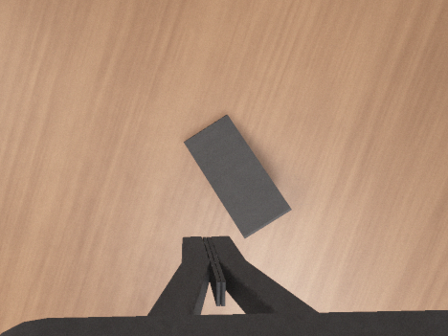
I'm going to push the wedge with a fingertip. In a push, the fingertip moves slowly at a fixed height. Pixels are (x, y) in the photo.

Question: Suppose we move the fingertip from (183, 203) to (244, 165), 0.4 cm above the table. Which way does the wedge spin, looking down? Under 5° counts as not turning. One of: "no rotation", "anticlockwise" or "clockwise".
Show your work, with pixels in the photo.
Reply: In the photo, it goes mostly right.
The center of mass is at (241, 184).
The push's line passes above the center of mass.
Pushing right, above the center of mass, turns it clockwise.
Answer: clockwise
